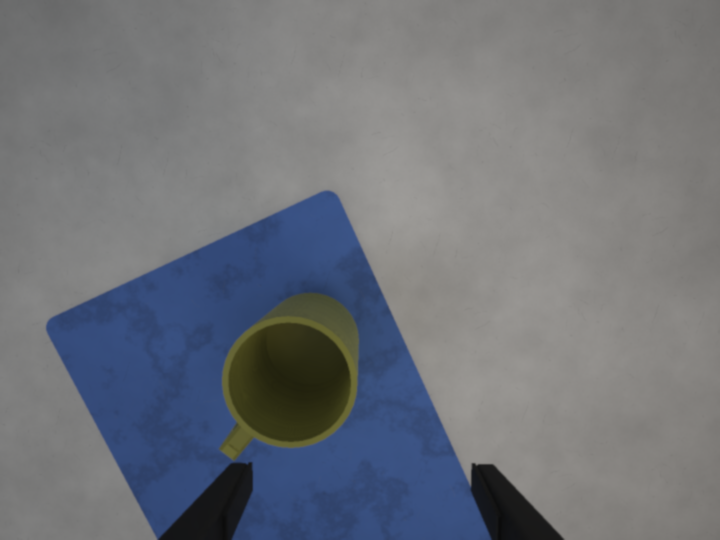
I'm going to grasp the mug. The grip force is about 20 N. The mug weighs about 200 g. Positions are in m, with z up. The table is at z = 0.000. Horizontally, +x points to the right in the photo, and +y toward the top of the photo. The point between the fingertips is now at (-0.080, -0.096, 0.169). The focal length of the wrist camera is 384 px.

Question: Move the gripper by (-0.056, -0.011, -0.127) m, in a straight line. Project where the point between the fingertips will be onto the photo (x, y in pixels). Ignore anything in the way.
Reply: (278, 374)

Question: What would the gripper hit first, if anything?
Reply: The mug

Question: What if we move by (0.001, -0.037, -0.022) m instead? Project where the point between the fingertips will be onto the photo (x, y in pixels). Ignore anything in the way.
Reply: (363, 529)
